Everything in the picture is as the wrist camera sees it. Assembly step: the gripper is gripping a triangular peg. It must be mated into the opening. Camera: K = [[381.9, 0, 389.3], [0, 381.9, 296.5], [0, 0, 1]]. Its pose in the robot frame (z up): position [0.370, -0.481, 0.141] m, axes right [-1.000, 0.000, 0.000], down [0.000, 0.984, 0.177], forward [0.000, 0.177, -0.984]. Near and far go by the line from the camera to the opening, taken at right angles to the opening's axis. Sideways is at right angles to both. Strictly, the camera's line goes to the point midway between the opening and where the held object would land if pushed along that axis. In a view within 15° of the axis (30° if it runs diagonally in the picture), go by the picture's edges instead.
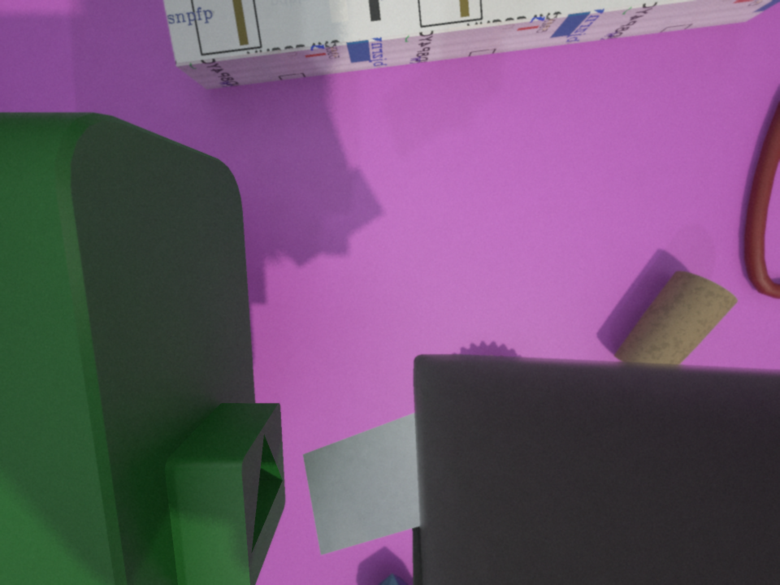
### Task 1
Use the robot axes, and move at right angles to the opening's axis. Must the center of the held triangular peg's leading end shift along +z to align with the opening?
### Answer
No
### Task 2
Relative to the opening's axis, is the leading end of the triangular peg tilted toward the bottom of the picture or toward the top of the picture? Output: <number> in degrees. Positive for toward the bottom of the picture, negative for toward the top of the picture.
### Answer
15
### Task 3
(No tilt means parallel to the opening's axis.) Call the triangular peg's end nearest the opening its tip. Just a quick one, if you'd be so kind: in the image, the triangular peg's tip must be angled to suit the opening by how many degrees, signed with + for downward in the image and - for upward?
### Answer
-15°
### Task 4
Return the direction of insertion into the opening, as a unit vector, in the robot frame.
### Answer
[1.00, 0.00, 0.00]
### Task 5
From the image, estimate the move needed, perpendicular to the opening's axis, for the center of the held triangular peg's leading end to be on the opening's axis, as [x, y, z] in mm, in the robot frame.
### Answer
[0.0, 1.2, -4.6]
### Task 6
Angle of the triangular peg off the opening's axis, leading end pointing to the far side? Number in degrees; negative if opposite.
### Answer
24
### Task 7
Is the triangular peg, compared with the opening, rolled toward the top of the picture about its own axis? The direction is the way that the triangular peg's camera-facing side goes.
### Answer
Yes
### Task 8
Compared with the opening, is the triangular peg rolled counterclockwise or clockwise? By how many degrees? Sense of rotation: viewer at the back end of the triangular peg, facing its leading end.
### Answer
Clockwise, 3 deg
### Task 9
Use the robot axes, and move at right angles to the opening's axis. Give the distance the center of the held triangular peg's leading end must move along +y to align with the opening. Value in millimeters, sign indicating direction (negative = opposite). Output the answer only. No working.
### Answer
1
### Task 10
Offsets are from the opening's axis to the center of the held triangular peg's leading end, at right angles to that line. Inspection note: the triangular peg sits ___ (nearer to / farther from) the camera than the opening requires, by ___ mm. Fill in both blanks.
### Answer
Nearer to, 4 mm
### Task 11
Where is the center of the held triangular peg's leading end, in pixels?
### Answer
[325, 498]
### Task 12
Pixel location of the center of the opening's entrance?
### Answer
[267, 486]
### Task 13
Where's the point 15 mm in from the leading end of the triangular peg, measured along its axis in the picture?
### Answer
[399, 473]
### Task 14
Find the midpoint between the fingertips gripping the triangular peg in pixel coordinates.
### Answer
[438, 444]
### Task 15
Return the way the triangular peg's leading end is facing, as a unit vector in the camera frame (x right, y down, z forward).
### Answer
[-0.89, 0.40, 0.23]
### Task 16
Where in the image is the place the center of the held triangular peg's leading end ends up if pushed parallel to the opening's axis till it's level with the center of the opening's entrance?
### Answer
[258, 498]
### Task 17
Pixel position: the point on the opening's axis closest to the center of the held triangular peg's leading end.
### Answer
[329, 486]
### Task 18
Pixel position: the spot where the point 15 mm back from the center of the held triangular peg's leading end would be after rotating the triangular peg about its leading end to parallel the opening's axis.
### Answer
[408, 498]
